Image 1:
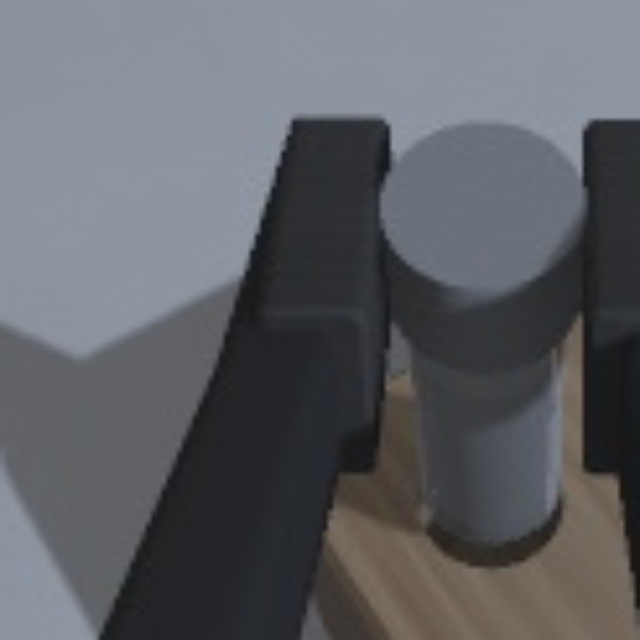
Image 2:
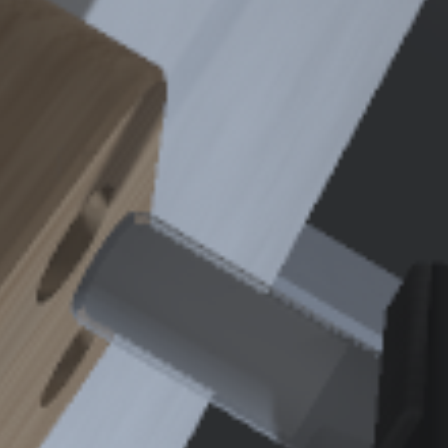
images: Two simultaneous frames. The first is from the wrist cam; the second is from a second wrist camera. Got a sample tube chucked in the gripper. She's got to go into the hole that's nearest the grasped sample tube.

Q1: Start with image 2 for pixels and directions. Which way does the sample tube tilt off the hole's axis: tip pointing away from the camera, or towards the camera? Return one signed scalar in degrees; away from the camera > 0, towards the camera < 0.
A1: -0.2
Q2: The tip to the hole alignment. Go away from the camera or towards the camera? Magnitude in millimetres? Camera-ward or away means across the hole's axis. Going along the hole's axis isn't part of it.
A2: 0 mm
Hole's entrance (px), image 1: [491, 501]
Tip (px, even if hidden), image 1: [490, 485]
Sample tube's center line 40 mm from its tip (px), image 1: [483, 220]
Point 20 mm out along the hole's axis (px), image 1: [486, 385]
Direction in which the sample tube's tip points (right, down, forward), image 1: [-0.01, 0.60, 0.80]
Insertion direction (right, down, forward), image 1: [0.00, 0.60, 0.80]
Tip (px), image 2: [103, 261]
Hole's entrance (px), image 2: [75, 244]
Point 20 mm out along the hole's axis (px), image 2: [261, 355]
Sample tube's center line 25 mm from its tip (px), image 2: [335, 400]
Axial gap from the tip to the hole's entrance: 3 mm
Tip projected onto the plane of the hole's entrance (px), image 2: [75, 244]
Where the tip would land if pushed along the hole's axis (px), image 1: [491, 501]
